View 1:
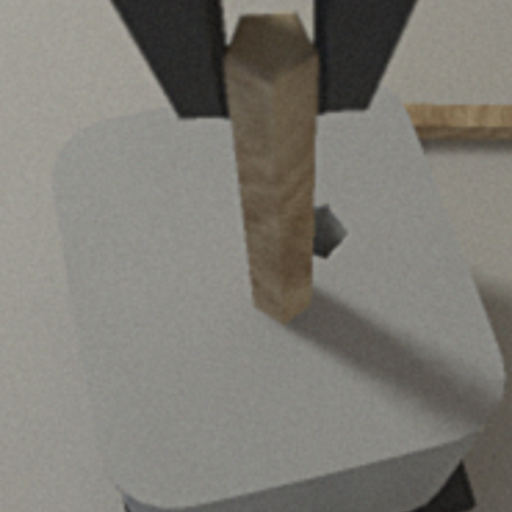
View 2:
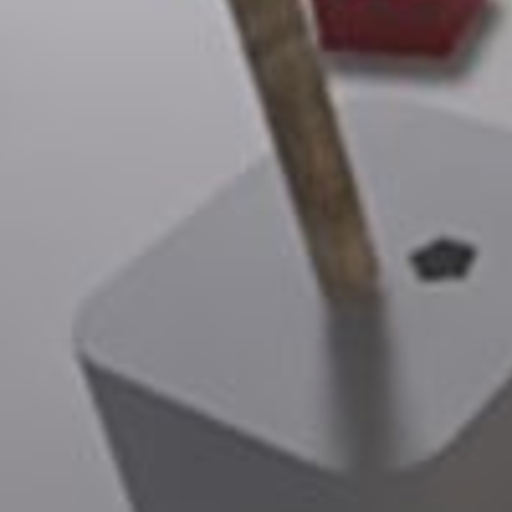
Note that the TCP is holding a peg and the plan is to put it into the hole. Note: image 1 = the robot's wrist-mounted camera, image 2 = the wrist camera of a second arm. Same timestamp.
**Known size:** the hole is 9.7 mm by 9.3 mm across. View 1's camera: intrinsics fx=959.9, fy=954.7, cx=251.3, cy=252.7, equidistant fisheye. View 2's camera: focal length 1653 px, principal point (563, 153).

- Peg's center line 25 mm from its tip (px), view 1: (278, 227)
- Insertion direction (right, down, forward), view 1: [0.01, 0.46, 0.89]

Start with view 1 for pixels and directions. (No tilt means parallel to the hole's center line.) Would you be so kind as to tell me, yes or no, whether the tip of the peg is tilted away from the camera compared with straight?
Yes
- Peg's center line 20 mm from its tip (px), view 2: (314, 167)
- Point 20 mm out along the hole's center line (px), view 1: (324, 163)

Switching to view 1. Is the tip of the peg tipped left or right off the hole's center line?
Right

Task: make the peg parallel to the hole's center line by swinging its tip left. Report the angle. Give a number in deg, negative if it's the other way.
2
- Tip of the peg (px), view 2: (349, 282)
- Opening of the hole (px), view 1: (317, 231)
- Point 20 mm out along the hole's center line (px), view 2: (423, 142)

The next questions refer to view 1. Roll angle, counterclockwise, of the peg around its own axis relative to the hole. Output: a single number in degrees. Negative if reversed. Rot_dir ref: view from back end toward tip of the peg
-12

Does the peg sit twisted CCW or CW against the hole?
It sits twisted 12° CW.
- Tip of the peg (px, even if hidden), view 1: (282, 298)

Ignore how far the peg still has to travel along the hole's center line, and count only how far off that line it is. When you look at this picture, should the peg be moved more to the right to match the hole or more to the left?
right
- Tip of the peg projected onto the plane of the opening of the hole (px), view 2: (349, 284)
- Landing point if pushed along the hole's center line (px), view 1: (282, 299)
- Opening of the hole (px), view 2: (443, 259)

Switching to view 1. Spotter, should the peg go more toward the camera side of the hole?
No

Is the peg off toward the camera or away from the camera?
toward the camera

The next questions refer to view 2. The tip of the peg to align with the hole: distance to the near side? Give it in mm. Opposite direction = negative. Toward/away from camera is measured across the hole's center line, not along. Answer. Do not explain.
-1.3

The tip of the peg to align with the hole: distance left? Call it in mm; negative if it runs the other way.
-13.3

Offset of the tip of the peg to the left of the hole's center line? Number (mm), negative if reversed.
13.3
